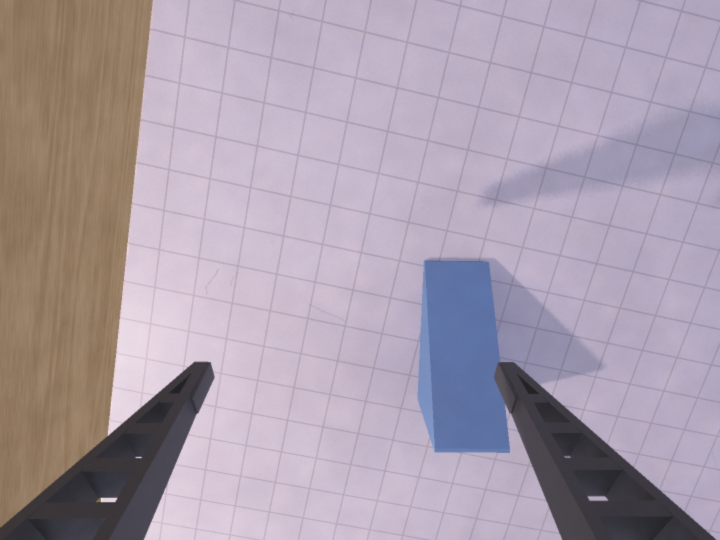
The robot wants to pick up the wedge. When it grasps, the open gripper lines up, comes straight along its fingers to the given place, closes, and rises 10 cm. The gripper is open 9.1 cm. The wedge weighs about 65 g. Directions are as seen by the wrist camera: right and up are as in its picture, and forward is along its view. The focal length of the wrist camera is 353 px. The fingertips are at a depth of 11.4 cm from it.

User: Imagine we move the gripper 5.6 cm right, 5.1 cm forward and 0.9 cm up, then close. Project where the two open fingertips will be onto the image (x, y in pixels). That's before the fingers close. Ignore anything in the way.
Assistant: (378, 318) and (573, 319)

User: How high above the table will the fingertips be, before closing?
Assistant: 3.4 cm

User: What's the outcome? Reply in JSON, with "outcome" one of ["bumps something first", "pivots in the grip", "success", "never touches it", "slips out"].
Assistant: {"outcome": "never touches it"}

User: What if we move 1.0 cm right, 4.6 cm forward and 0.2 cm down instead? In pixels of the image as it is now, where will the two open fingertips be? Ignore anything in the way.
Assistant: (278, 346) and (479, 346)

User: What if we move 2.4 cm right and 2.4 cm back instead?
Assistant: (269, 396) and (626, 396)
